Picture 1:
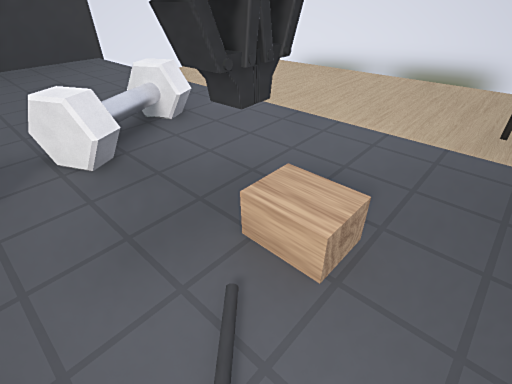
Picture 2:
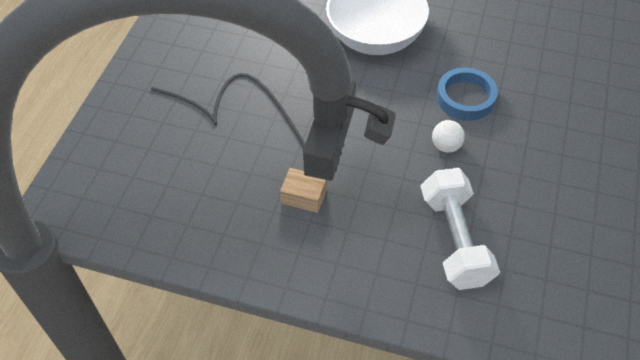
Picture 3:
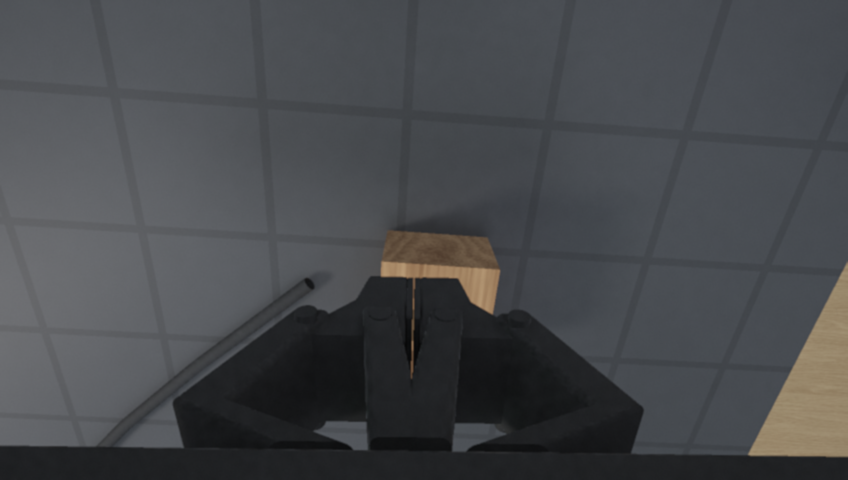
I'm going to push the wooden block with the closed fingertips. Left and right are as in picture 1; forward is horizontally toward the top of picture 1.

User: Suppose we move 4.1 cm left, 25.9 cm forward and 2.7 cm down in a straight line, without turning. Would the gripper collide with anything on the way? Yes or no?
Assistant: No
